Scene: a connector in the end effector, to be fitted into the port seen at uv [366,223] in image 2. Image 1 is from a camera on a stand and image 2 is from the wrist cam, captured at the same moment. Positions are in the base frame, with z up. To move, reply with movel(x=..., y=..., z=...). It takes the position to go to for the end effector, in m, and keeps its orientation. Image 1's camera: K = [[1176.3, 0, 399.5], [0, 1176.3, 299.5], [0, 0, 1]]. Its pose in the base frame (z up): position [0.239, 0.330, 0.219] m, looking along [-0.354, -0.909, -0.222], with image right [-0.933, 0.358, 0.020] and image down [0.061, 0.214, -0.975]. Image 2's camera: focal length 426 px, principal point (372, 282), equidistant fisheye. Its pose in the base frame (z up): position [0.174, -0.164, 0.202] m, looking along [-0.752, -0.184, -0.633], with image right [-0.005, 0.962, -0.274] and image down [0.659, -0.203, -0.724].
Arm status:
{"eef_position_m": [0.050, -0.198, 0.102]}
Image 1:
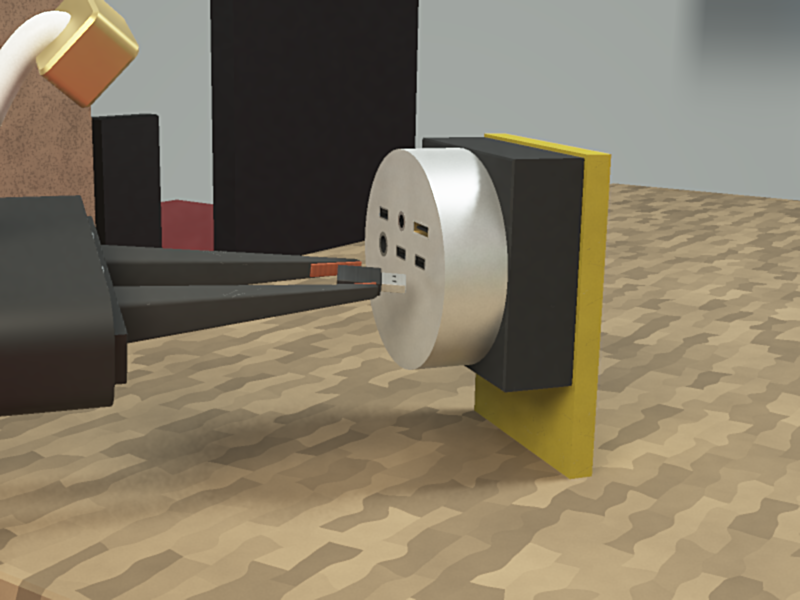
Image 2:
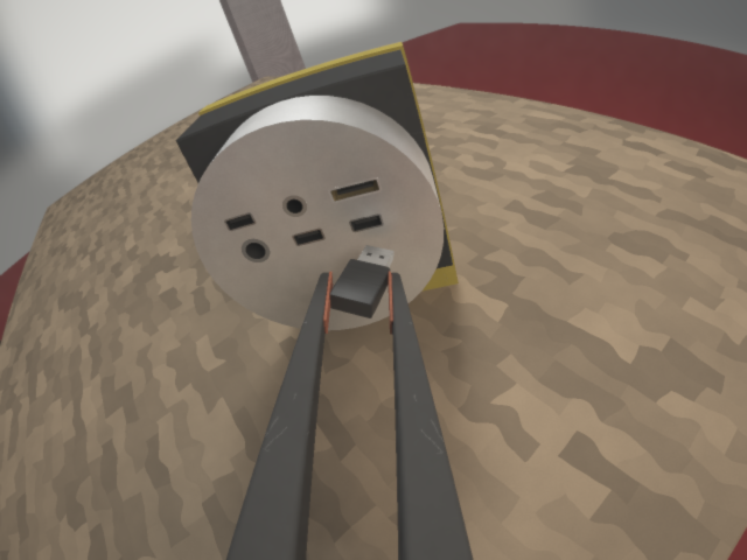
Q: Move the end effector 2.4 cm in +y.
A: movel(x=0.050, y=-0.174, z=0.102)

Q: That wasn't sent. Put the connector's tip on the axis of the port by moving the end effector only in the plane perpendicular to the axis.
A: movel(x=0.050, y=-0.201, z=0.112)
